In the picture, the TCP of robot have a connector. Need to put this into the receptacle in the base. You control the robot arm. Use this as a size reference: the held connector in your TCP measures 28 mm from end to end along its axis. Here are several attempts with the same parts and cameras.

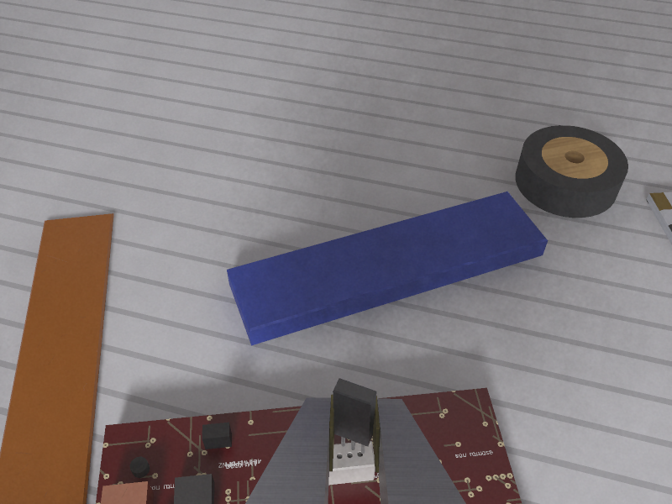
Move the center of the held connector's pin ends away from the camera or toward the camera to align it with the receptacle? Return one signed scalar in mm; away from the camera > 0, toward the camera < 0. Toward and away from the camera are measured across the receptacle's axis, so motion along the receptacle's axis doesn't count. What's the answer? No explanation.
-1.3

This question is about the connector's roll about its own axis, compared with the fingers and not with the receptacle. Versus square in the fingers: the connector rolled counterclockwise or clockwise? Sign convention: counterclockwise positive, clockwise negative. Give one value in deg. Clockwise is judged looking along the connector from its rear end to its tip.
-21

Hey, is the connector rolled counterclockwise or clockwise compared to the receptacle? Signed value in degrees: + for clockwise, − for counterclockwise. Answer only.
+29
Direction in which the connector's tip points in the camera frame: [0.01, 0.66, 0.75]

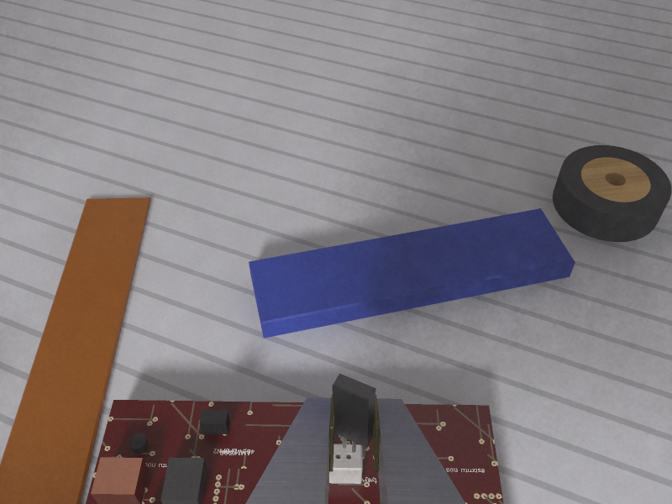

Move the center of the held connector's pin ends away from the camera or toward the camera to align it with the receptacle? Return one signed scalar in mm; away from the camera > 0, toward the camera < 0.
0.0

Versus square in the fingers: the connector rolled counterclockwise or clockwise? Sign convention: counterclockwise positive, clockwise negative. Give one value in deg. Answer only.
-26

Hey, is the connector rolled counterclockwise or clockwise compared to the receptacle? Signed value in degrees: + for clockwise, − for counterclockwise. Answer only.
+26
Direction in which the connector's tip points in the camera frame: [0.02, 0.71, 0.71]

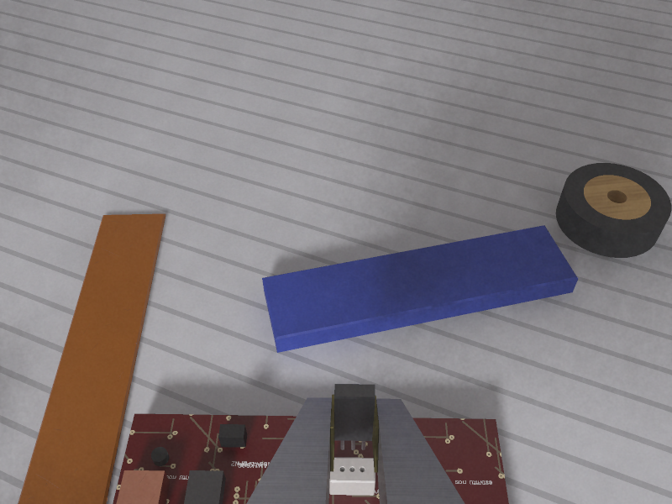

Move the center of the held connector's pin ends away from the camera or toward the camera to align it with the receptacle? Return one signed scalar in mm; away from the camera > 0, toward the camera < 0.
0.0

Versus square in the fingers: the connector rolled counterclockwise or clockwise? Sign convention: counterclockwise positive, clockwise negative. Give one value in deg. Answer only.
0

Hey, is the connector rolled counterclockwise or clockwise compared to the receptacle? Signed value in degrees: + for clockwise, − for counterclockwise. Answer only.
0
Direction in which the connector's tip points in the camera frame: [0.01, 0.66, 0.75]

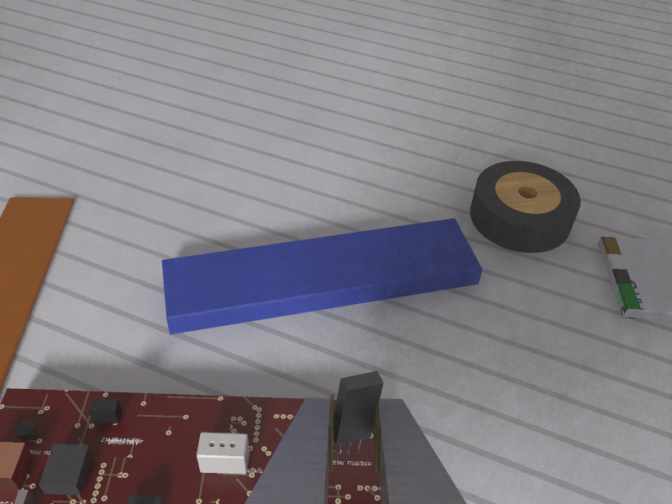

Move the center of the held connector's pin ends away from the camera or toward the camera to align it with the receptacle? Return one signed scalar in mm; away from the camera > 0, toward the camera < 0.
+6.3

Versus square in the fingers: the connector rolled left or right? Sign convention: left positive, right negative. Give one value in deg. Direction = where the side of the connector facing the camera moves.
-21

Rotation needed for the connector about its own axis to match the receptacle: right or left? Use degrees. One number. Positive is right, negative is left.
-20
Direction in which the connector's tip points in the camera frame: [-0.11, 0.77, 0.63]

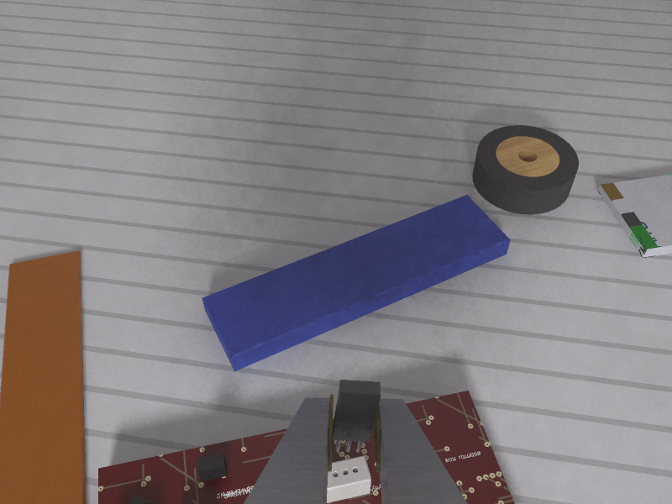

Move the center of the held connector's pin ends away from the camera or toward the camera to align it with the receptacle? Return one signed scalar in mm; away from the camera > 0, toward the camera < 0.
-2.0

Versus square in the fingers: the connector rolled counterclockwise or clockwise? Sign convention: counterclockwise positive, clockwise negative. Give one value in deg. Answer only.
0

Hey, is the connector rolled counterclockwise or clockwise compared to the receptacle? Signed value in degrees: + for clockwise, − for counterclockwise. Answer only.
+14
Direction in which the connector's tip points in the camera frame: [-0.08, 0.70, 0.71]

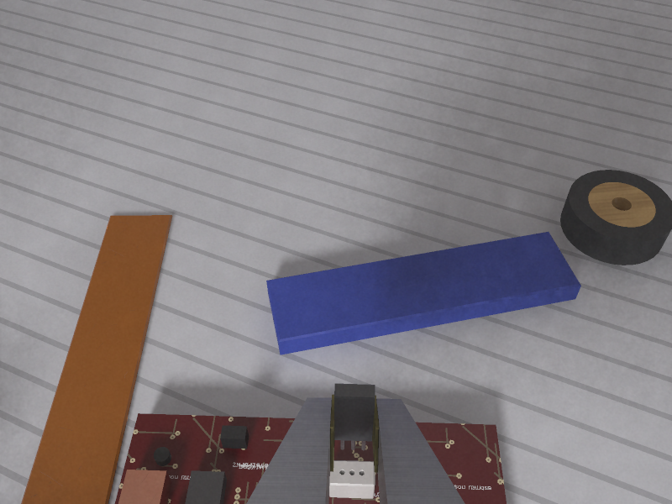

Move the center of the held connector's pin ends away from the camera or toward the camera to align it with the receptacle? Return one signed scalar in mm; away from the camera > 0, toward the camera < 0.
0.0

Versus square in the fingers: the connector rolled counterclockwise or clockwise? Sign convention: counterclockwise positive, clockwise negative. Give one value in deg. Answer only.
-1

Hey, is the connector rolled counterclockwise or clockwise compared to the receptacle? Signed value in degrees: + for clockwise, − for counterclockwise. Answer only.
0
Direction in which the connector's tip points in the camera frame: [0.01, 0.66, 0.75]

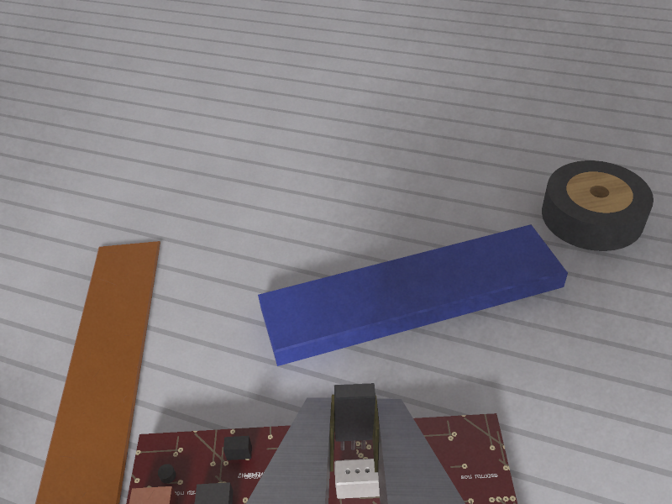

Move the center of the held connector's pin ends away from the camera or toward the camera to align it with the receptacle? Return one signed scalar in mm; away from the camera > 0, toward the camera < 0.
+0.9

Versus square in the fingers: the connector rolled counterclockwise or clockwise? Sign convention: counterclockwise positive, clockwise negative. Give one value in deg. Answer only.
+4

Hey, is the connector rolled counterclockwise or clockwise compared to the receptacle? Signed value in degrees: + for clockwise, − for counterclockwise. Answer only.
-1
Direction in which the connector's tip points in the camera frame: [0.01, 0.66, 0.75]

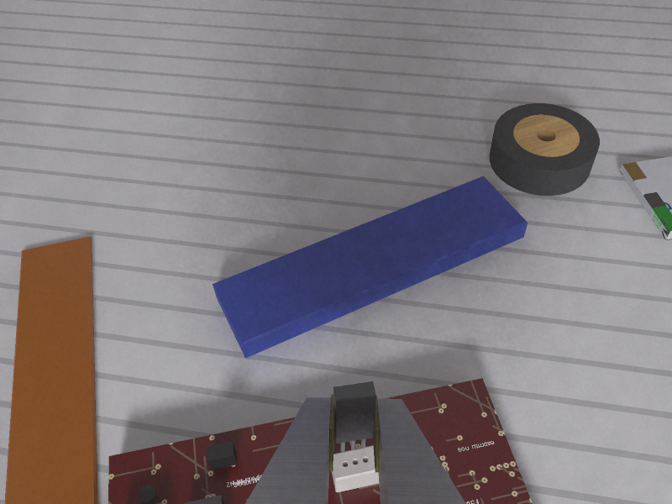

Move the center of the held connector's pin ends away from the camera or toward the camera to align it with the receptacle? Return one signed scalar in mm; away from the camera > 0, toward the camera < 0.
-1.8

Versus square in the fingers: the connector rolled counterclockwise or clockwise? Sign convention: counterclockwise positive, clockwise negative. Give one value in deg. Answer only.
+10

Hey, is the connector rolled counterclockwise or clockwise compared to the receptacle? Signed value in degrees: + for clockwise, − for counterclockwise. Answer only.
+2
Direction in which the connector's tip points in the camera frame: [0.01, 0.66, 0.75]
